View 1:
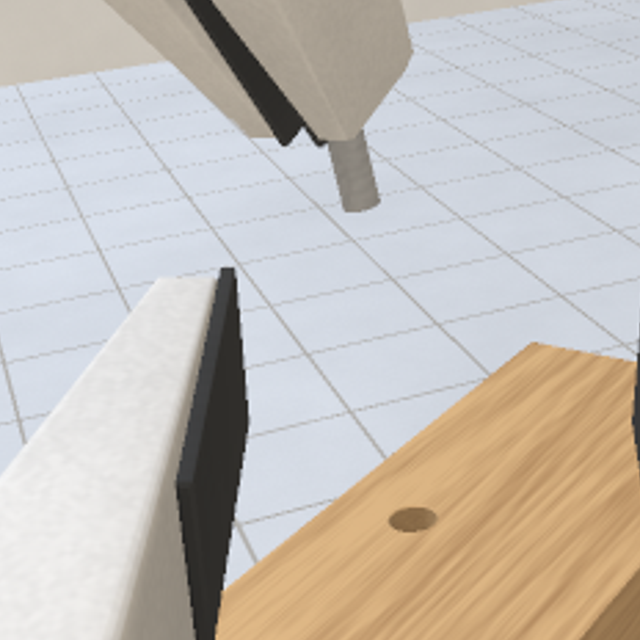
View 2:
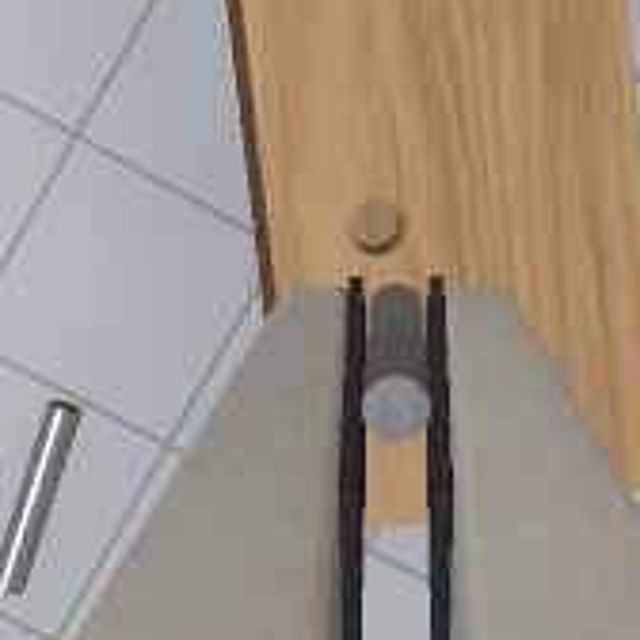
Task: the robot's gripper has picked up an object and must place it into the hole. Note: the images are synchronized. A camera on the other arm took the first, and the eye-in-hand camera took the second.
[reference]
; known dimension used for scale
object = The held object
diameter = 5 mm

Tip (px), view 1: [361, 205]
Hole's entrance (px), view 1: [413, 518]
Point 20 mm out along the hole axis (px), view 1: [401, 389]
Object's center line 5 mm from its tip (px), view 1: [353, 170]
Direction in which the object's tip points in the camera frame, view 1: [0.21, 0.94, 0.28]
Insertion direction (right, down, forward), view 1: [0.07, 0.95, 0.29]
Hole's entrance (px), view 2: [377, 228]
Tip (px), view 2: [396, 309]
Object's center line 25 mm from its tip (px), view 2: [396, 397]
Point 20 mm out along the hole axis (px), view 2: [395, 252]
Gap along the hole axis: 46.8 mm
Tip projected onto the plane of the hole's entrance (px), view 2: [354, 239]
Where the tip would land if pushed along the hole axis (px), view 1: [391, 516]

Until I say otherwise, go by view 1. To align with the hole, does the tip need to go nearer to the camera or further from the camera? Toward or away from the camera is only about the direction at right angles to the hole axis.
Nearer

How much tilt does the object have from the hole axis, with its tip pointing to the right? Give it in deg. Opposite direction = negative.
+8

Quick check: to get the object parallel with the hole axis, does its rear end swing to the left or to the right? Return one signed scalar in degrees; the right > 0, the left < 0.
+8

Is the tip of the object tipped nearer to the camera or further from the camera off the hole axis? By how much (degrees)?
Nearer, 1°
